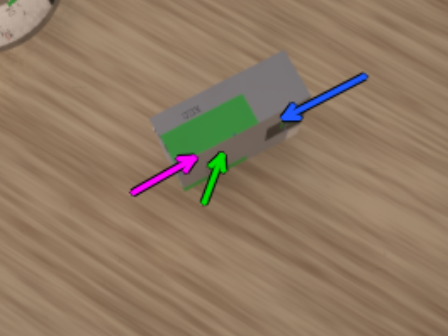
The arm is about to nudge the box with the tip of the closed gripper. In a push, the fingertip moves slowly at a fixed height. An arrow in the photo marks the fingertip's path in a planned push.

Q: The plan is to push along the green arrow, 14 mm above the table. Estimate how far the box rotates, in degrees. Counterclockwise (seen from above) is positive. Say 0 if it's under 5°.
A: -15
